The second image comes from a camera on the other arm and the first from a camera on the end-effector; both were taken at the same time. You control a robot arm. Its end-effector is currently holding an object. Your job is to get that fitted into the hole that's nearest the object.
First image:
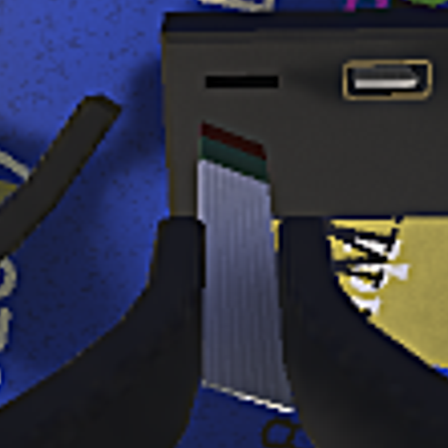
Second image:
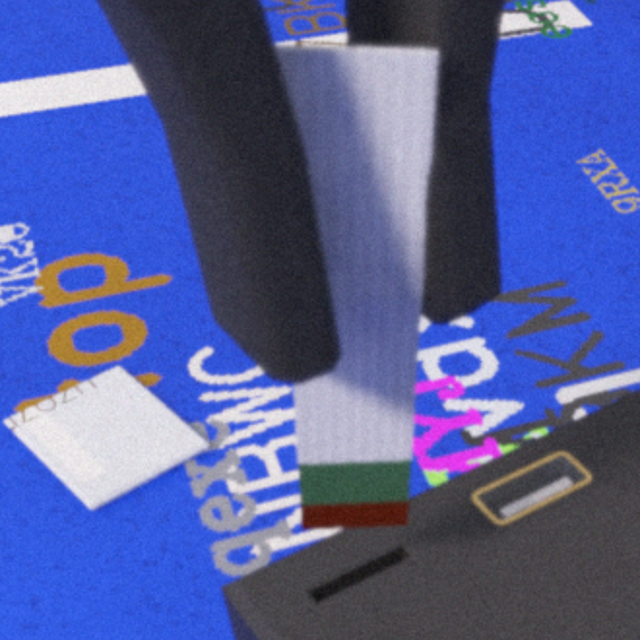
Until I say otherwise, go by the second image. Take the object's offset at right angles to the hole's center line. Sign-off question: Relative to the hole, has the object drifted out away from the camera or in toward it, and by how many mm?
In toward the camera, 4.5 mm

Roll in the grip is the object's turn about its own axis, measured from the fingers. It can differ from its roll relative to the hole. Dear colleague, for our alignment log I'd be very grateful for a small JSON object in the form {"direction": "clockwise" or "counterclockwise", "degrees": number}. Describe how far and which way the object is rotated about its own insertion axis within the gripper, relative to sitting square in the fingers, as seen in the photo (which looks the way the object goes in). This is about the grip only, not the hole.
{"direction": "clockwise", "degrees": 27}

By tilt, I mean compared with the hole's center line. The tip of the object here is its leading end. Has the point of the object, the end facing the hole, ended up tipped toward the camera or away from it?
Away from it

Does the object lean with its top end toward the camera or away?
toward

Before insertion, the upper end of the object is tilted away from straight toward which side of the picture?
Right

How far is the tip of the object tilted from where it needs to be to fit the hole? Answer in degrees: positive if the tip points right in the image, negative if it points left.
-5°

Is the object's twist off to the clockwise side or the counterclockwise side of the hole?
clockwise

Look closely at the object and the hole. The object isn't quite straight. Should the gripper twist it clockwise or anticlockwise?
anticlockwise
